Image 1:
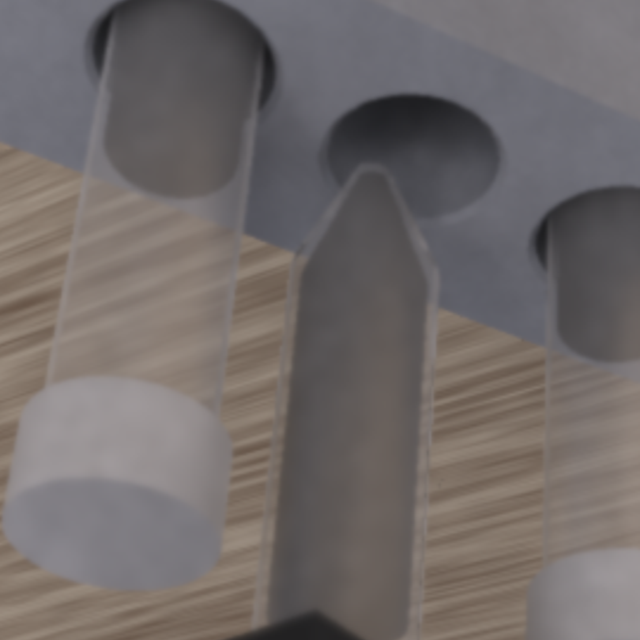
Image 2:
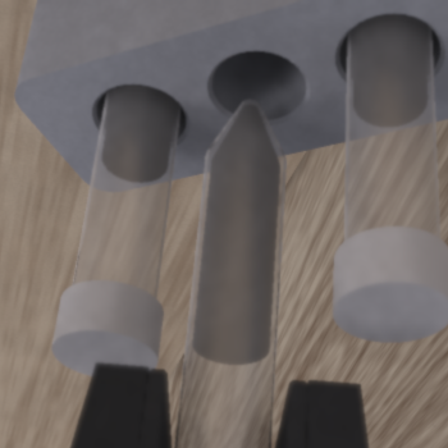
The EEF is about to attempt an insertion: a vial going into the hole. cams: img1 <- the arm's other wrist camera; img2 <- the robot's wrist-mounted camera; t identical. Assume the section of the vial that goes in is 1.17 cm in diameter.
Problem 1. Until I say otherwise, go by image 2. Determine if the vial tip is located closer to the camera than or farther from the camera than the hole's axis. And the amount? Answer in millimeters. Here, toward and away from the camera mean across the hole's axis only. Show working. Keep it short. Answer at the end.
Image 2: tip at [250, 106], hole at [258, 90]
Image 1: tip at [372, 174], hole at [412, 164]
Let g be the gap along the axis, d the offset away from image 2's camera, and s the offset to the right in image 2
s ≈ -1.0 mm
In image 2 it looks 2.4 mm out along the axis: 0.72 g + 0.69 d = 2.4
In image 1 it looks -3.2 mm across the axis (right is positive): -0.77 d + 0.63 s = -3.2
Solving: g = 0.1 mm, d = 3.3 mm
Answer: farther, 3.3 mm
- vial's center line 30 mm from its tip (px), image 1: [347, 490]
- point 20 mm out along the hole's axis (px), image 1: [399, 368]
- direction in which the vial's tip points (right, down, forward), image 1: [0.06, -0.89, 0.45]
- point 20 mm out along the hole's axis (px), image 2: [250, 201]
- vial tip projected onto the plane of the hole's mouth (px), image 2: [250, 105]
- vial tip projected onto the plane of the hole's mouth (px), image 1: [372, 173]
